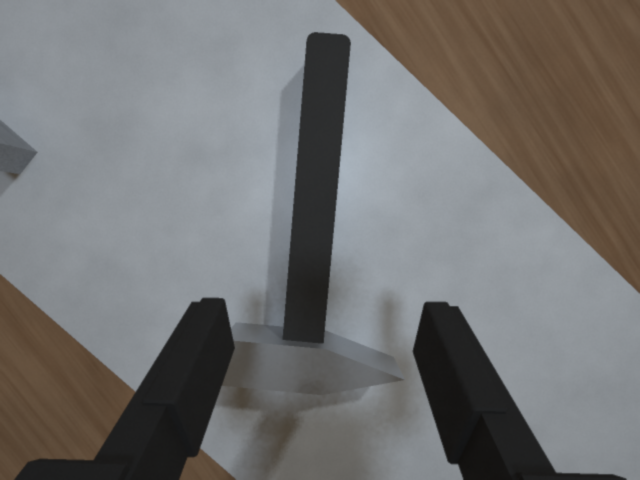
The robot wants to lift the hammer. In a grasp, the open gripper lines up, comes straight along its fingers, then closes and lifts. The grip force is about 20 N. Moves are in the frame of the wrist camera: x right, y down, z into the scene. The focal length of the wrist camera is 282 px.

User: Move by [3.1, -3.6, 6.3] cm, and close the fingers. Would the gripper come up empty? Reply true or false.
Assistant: true

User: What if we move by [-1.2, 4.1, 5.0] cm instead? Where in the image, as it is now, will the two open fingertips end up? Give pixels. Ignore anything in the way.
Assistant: [238, 372] and [364, 375]

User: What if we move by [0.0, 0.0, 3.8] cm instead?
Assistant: [255, 302] and [392, 304]
